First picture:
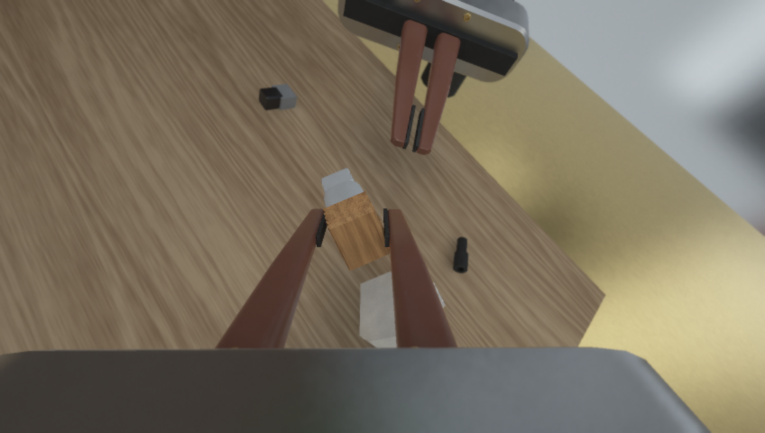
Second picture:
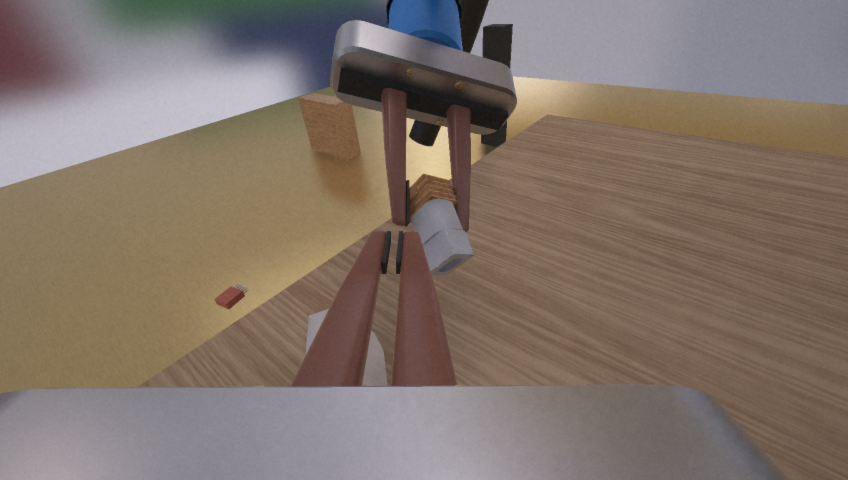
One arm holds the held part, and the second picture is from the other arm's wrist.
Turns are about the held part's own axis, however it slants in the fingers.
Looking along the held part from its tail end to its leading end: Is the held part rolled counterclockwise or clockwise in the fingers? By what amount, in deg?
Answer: Counterclockwise, 19°
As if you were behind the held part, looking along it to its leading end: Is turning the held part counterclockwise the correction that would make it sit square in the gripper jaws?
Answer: No
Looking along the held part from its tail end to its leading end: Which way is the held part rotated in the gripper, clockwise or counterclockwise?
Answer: Counterclockwise
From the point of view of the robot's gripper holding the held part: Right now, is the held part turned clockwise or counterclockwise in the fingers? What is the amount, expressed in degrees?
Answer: Counterclockwise, 19°
